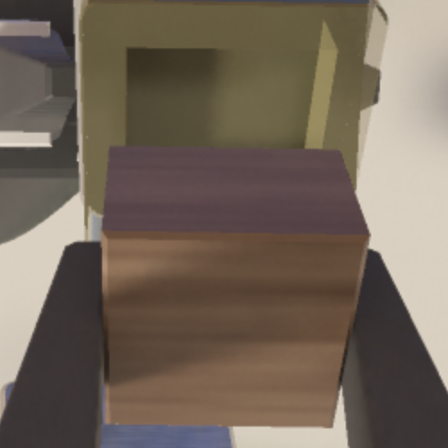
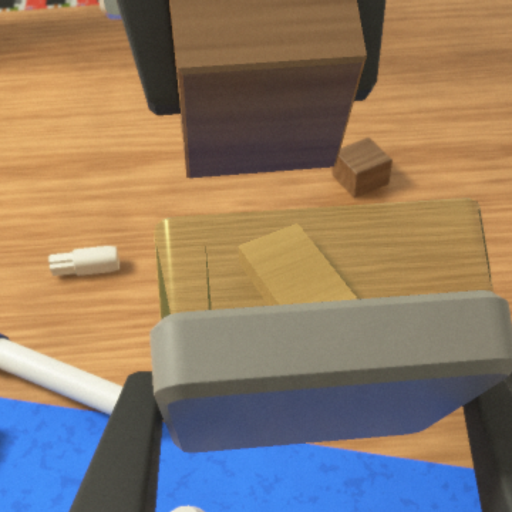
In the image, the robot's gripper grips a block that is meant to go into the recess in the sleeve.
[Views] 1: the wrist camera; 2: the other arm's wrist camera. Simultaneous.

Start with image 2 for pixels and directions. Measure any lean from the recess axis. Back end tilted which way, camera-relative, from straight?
Away from the camera.
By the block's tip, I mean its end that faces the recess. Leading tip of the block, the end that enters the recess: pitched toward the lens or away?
Toward the lens
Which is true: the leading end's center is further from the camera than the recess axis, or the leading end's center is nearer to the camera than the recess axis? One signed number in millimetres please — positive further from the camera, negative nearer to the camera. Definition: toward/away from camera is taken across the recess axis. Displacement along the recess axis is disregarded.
-0.7
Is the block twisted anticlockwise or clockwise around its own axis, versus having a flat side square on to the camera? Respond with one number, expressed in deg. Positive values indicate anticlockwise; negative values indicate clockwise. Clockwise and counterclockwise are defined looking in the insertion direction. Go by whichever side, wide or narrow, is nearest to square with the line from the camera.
+9
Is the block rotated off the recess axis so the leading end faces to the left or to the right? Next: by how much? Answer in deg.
2 degrees right
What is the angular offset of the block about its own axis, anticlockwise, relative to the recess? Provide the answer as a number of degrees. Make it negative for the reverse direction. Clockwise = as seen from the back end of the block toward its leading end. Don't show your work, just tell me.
0
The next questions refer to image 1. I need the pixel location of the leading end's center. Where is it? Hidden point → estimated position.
[217, 241]
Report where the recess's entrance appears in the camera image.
[224, 143]
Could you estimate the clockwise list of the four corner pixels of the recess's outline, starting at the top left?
[126, 47], [337, 50], [309, 226], [125, 225]
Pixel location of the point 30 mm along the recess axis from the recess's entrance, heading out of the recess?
[243, 257]
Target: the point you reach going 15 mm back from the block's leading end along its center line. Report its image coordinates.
[224, 311]
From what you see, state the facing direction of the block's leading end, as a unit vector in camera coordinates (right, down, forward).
[0.01, -0.60, 0.80]
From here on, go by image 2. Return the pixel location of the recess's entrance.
[302, 273]
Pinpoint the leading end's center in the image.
[267, 126]
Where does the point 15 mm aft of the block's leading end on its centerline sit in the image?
[256, 49]
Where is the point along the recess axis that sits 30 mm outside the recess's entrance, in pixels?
[283, 105]
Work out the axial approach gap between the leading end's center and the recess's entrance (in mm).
26.1
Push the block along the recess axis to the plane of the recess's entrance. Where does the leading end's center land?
[283, 274]
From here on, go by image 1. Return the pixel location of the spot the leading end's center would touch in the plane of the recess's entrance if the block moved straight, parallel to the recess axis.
[204, 145]
